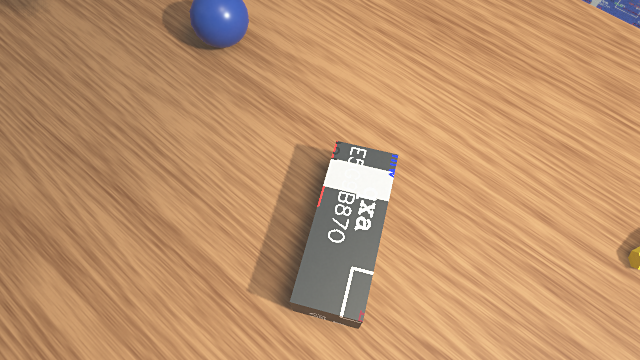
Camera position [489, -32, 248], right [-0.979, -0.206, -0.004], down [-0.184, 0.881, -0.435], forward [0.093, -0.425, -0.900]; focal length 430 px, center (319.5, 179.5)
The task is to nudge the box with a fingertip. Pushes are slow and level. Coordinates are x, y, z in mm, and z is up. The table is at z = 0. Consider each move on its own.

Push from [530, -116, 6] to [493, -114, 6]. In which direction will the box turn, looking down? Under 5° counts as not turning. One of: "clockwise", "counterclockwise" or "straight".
straight

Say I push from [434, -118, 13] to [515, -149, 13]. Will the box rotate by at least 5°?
Yes

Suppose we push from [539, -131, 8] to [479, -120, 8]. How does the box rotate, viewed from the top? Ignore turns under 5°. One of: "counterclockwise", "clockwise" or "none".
clockwise

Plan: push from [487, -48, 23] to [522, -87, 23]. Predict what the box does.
It slides, and turns clockwise by about 30° (seen from above).

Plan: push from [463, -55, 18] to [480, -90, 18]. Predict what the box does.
It slides, and turns clockwise by about 20° (seen from above).

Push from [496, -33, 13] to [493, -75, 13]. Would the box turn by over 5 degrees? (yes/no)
no

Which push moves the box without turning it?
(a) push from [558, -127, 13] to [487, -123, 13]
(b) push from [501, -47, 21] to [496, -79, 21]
(b)

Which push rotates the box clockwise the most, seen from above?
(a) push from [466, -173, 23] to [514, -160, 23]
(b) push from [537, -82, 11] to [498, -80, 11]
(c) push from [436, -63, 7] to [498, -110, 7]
(c)
